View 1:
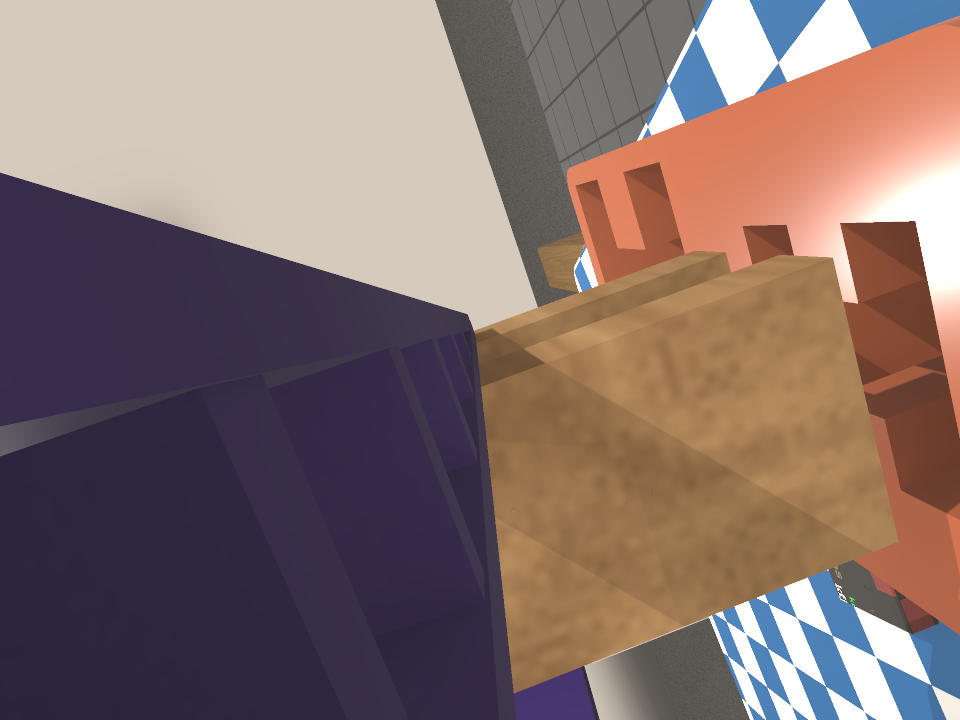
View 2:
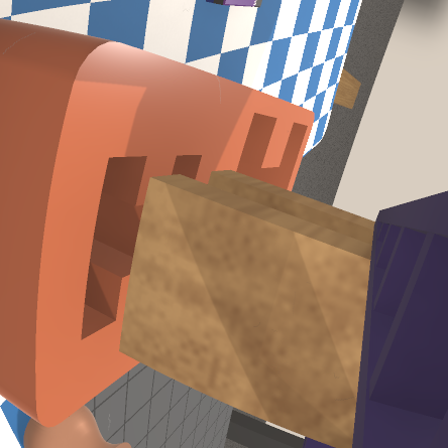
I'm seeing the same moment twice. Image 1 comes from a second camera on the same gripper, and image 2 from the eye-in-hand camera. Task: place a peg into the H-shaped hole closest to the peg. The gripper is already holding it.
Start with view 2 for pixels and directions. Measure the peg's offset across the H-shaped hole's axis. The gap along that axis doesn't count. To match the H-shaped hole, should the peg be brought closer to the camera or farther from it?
Closer
